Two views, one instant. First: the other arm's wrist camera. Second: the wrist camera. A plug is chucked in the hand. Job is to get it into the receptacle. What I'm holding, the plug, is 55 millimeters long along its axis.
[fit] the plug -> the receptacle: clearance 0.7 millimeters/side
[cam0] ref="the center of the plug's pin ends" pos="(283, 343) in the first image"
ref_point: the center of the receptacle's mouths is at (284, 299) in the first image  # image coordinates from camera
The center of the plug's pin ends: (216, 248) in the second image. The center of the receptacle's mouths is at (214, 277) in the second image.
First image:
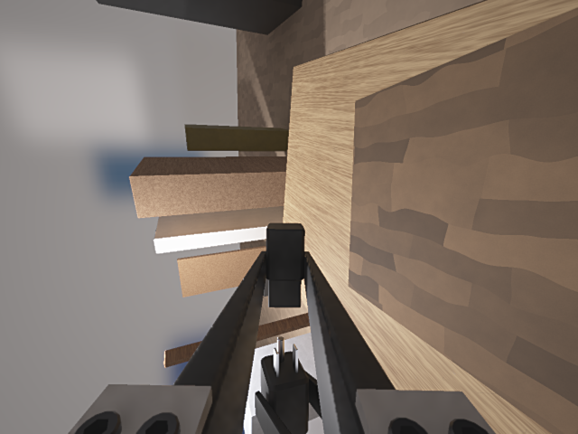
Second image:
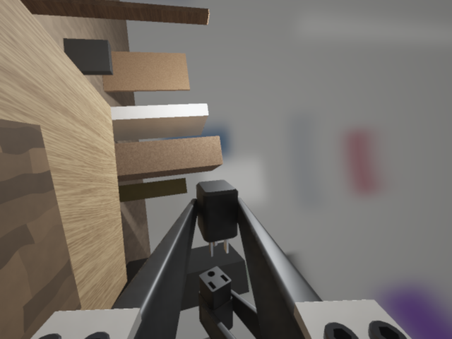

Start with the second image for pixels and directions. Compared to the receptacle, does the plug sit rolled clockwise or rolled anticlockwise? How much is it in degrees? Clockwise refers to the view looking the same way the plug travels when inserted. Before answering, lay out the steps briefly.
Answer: Across its tip, its midline runs from (208, 250) to (224, 247)
Matched to the receptacle, that would run from (209, 252) to (223, 245)
So it's rolled about 18° clockwise
So: 18° clockwise

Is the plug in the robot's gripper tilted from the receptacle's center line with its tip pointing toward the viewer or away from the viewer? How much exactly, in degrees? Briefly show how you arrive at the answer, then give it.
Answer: If it were straight, the plug would be seen about 56° from end-on
It's seen about 54° from end-on
Its back end leans 56 - 54 = 2° toward the viewer, so its tip points away from the viewer
So: 2° away

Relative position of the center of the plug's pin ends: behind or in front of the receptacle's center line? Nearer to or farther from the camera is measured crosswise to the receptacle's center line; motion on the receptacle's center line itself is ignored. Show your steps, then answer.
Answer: The second image: tip at (216, 248), receptacle at (214, 277)
The first image: tip at (283, 343), receptacle at (284, 299)
Let g be the gap along the axis, d the offset away from the second image's camera, and s the offset to the right in the second image
s ≈ 2.1 mm
In the second image it looks 20.5 mm out along the axis: 0.75 g + 0.66 d = 20.5
In the first image it looks 27.3 mm out along the axis: 0.9 g - 0.37 d + 0.25 s = 27.3
Solving: g = 29.0 mm, d = -1.9 mm
So: in front

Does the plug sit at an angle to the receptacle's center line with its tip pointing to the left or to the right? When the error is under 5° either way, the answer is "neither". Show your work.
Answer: Tip at (216, 248)
50 mm back along its center line: (216, 191)
If it were straight, that would be at (215, 190)
The difference has a component of 0.2 px to the right
At about 1.31 px/mm, that's 0.2 / 1.31 = 0.2 mm
Its back end leans asin(0.2 / 50) = 0° that way
So: neither
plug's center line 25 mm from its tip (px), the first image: (283, 378)
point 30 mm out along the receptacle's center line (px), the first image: (284, 341)
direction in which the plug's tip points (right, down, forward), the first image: [0.00, -0.99, -0.11]
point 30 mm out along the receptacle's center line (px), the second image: (214, 246)
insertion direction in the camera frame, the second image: [0.01, 0.98, 0.20]
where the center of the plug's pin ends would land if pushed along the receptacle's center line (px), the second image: (217, 279)
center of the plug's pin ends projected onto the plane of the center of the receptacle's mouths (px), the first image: (283, 301)
